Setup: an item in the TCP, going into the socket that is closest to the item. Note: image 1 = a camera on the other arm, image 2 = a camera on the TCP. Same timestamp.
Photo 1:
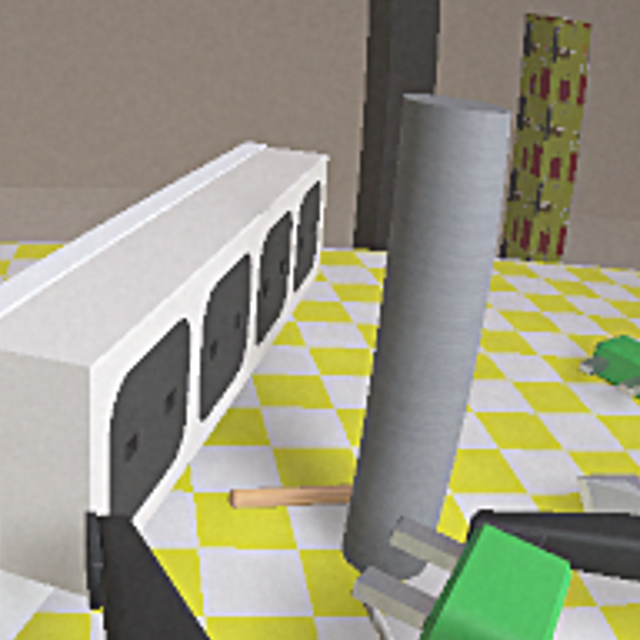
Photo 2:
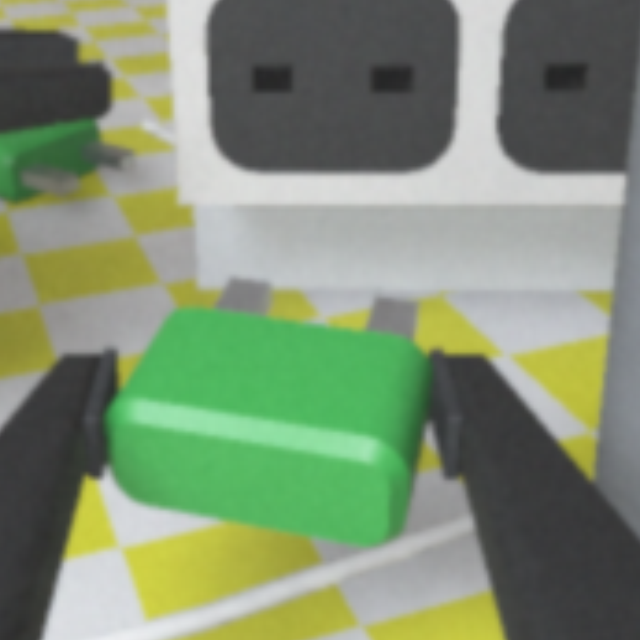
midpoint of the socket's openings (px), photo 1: (153, 423)
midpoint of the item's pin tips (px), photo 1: (377, 553)
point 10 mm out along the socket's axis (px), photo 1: (197, 433)
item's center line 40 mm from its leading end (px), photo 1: (547, 634)
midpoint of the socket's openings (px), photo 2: (332, 80)
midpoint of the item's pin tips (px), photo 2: (323, 298)
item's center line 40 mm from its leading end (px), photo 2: (247, 483)
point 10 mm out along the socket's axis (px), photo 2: (331, 96)
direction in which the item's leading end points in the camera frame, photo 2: [0.26, -0.48, 0.84]
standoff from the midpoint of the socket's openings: 52 mm
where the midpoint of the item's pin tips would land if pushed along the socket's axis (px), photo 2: (328, 171)
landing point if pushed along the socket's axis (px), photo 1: (149, 496)

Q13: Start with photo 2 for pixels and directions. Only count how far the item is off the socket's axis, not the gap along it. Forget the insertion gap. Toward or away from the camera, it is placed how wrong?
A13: Too far away from the camera

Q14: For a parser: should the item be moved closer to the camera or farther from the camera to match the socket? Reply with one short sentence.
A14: It should be moved closer to the camera.

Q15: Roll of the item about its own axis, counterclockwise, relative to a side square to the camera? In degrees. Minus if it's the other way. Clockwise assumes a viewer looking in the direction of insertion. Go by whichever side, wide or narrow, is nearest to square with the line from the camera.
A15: 18

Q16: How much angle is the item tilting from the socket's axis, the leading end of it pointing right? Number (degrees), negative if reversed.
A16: 12

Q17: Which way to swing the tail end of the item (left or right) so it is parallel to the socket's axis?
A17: right

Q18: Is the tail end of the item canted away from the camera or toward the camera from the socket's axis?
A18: away

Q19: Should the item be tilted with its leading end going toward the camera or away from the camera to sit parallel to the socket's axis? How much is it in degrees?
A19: away, 6 degrees

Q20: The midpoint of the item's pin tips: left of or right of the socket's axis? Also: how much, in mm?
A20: 0 mm

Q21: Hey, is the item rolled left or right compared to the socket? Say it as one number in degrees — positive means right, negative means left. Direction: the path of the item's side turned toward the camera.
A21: 1

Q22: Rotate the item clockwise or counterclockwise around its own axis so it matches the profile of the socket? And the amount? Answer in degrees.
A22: counterclockwise, 1 degree
